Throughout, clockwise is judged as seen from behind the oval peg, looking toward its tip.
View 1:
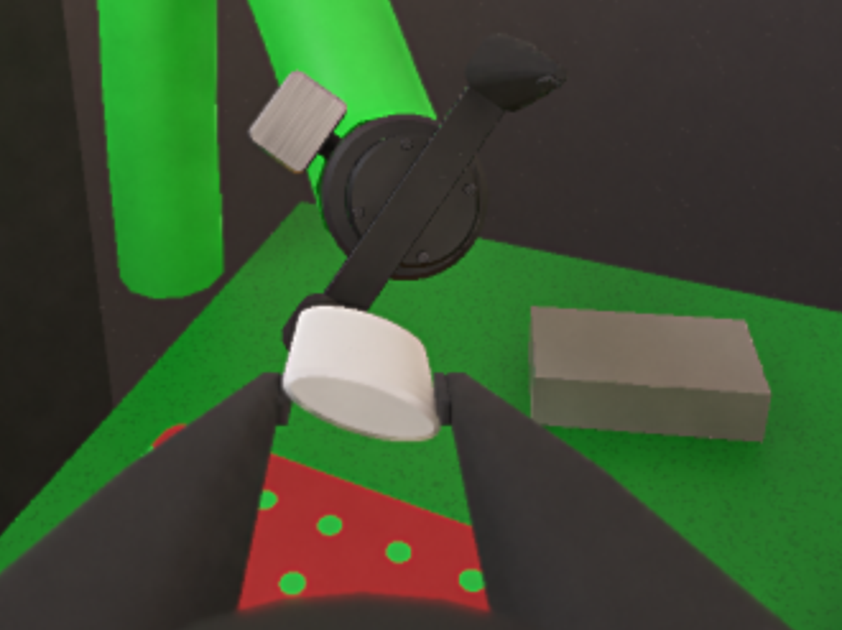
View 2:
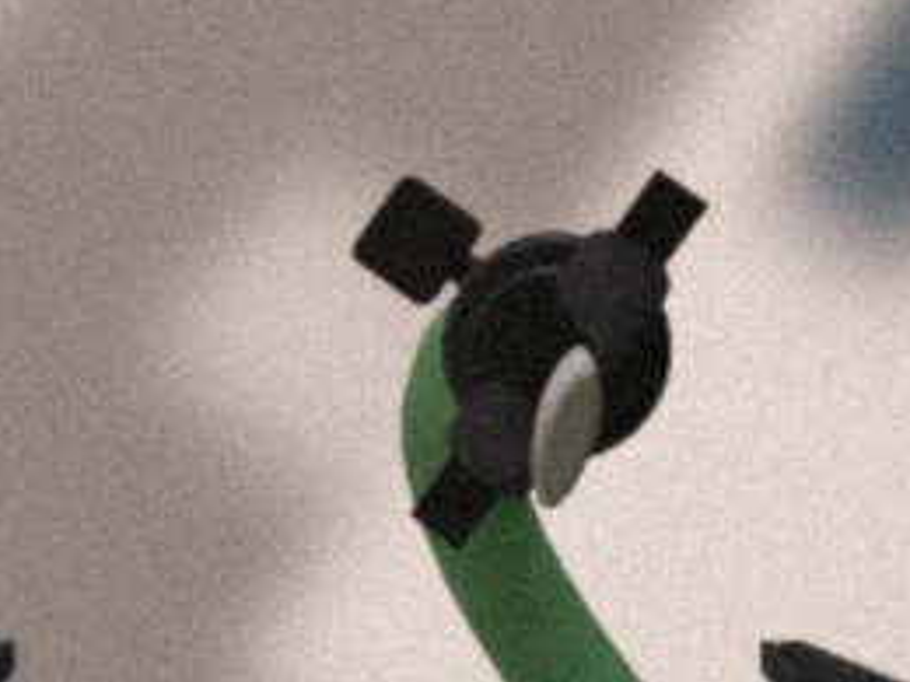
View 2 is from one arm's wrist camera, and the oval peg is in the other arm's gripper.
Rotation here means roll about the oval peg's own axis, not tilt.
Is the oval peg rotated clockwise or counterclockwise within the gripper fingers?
clockwise
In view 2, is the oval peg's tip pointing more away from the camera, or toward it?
toward
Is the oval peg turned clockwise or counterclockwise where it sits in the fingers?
clockwise
